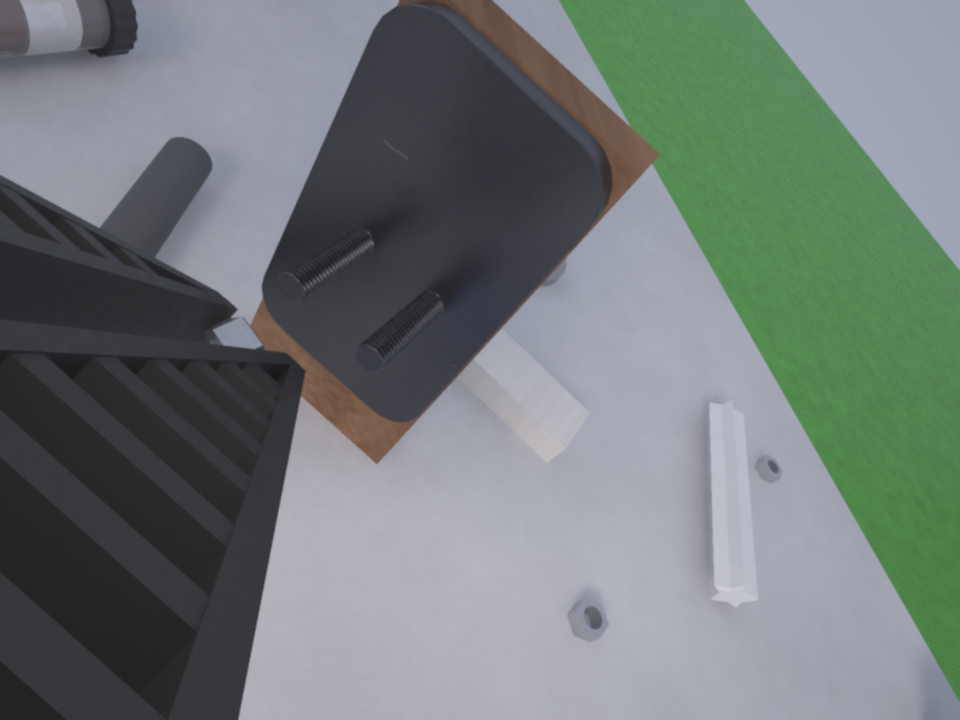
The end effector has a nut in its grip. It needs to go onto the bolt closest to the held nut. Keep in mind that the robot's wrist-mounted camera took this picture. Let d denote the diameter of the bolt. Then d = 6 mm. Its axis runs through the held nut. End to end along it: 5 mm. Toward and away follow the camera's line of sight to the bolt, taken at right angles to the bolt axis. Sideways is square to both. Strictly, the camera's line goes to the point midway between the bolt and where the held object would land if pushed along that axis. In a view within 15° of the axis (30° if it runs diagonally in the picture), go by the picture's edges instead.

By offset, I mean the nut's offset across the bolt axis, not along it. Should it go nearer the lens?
No

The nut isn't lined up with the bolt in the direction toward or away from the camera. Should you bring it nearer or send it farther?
Farther

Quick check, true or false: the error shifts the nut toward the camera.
True

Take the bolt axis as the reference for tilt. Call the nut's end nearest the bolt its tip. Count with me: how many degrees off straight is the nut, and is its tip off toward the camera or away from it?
16 degrees, toward the camera.

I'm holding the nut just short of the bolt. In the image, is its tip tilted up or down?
Down

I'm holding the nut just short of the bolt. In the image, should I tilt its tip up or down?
Up

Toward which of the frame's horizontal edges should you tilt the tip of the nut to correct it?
Toward the top edge

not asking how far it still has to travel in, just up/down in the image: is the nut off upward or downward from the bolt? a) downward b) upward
a

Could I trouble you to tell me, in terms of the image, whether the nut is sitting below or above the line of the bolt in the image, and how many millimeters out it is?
Below, 4.2 mm
